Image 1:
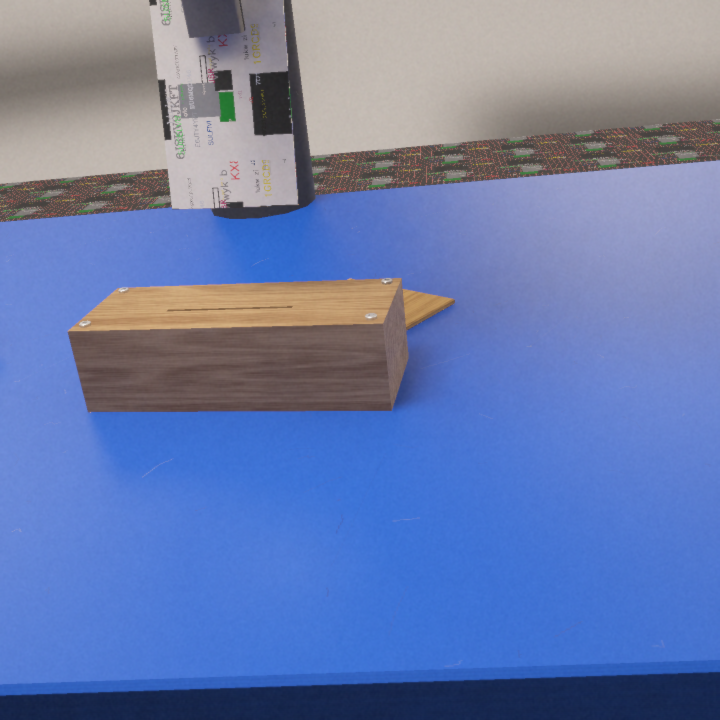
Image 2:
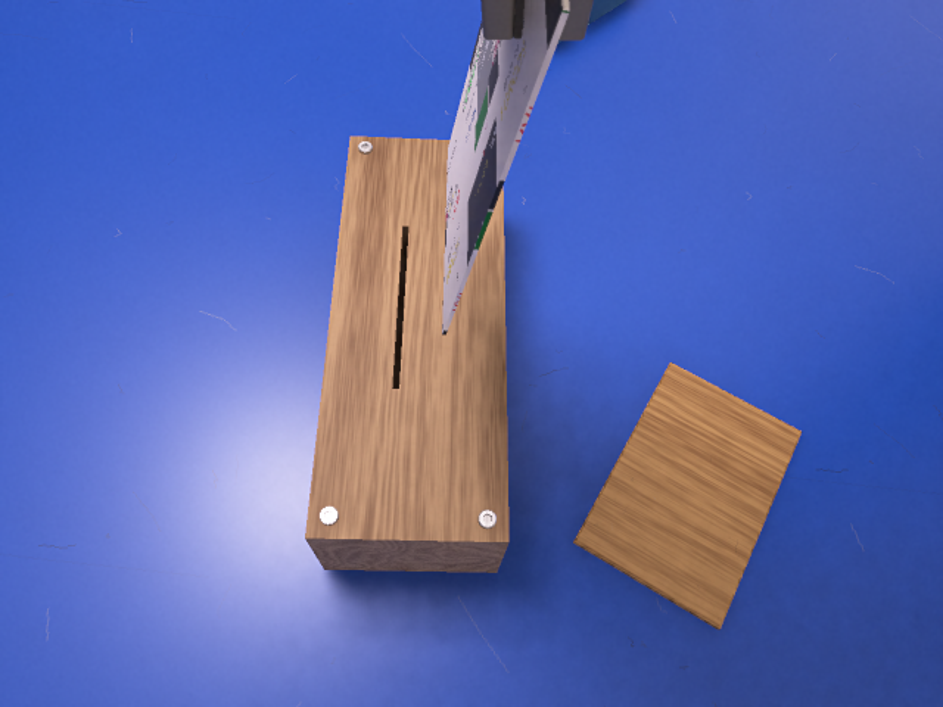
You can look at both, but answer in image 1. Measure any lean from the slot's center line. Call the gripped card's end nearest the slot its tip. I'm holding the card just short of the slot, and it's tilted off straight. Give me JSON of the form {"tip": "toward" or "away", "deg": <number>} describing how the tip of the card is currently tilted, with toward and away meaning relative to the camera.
{"tip": "toward", "deg": 8}
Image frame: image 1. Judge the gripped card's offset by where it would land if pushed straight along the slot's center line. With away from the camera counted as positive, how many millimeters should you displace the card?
-10 mm
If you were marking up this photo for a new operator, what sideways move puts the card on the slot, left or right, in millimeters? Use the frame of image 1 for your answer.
Left, 9 mm
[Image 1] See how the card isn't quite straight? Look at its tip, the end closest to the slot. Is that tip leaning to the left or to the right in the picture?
Left
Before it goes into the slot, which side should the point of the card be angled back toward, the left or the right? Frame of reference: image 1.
It should be angled back toward the right.
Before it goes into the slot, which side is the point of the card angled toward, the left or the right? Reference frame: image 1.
It's angled toward the left.
